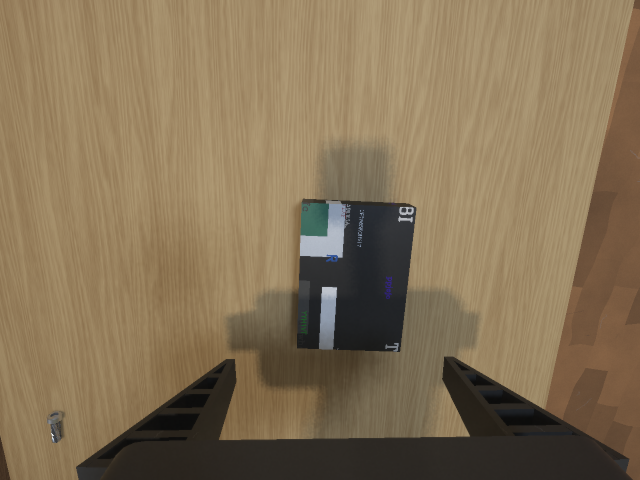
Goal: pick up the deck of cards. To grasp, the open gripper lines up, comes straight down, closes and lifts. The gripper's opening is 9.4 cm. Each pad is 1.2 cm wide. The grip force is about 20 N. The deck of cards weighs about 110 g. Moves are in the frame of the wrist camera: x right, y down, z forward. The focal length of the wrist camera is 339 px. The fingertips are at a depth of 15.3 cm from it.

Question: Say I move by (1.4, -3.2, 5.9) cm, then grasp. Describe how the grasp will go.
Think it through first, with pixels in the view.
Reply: Open fingertips: (281, 282) and (431, 281)
Their height above the table: 2.3 cm
Way in: clear.
Between the pads: nothing. They close 0.3 cm short of it.
Answer: The fingers miss it, and close on air.
